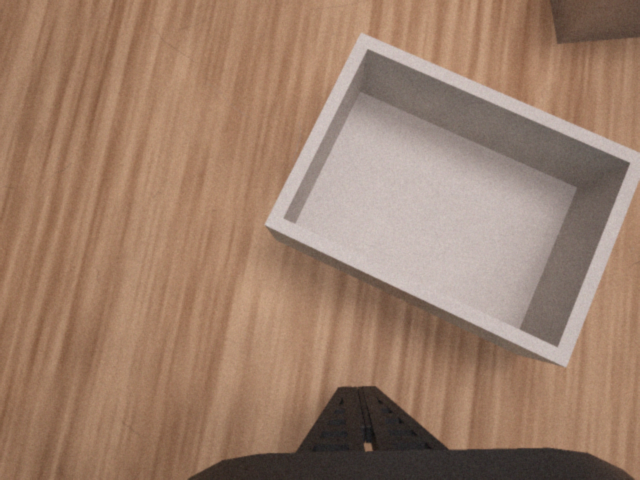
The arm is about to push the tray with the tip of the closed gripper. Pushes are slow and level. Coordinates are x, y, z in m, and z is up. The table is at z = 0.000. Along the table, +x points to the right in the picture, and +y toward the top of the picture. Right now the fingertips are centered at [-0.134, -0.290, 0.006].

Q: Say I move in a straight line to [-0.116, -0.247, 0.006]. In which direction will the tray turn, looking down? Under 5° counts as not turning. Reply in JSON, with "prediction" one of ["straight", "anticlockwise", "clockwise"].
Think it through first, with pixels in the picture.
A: The push goes from [357, 393] to [410, 263].
In the picture, it goes mostly up.
The center of mass is at [440, 205]. Projected to the push's height, it's at [436, 208].
The push's line passes through the center of mass.
Pushing up, through the center of mass, slides it with almost no turn.
Answer: {"prediction": "straight"}

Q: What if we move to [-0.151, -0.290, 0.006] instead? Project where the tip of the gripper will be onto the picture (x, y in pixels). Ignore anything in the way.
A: [306, 393]
